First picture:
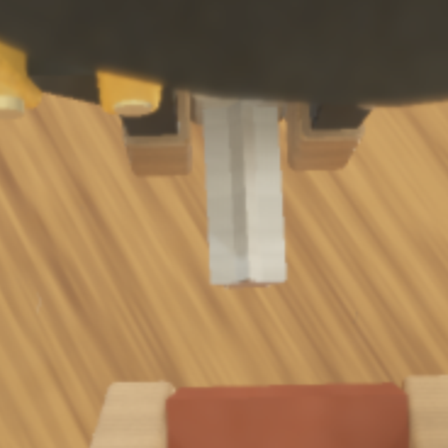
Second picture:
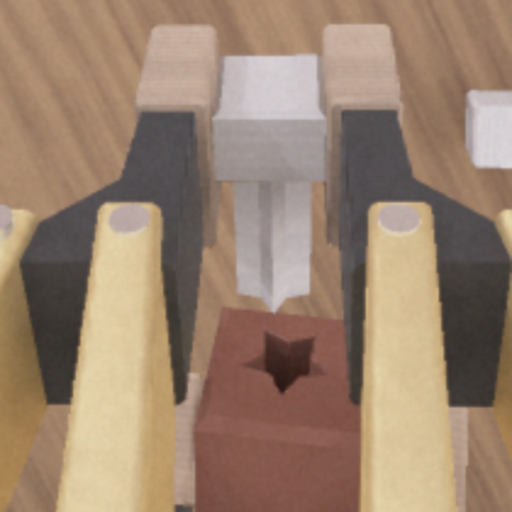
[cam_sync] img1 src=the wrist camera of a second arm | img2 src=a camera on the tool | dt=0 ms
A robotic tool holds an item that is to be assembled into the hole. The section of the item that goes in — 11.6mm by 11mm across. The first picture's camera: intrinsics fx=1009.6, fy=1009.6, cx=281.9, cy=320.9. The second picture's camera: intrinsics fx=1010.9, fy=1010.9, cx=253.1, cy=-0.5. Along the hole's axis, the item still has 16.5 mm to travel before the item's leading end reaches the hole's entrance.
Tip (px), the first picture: (248, 285)
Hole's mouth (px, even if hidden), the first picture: (265, 392)
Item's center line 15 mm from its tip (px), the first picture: (243, 189)
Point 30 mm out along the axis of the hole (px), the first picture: (262, 200)
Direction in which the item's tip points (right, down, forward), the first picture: [0.05, 1.00, -0.08]
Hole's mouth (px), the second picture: (286, 358)
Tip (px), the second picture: (274, 286)
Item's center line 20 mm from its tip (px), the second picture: (272, 190)
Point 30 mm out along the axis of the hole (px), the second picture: (291, 217)
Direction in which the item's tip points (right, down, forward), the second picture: [0.02, 0.87, 0.50]
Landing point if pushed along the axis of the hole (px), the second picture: (271, 360)
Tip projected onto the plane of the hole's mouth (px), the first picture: (249, 391)
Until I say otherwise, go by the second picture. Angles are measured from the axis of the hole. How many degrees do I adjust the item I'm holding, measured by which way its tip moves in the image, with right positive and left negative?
-2.0°
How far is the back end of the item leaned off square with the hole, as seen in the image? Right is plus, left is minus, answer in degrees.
-2.0°
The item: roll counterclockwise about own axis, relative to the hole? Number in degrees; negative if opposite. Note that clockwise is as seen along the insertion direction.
+6.0
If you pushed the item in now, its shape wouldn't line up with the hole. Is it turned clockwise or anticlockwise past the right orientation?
It's turned anticlockwise past it.
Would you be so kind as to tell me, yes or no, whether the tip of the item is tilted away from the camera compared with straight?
Yes
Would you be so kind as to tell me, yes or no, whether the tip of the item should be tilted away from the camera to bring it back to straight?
No
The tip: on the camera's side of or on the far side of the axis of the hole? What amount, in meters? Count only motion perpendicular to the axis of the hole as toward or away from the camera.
0.0007 m to the camera's side
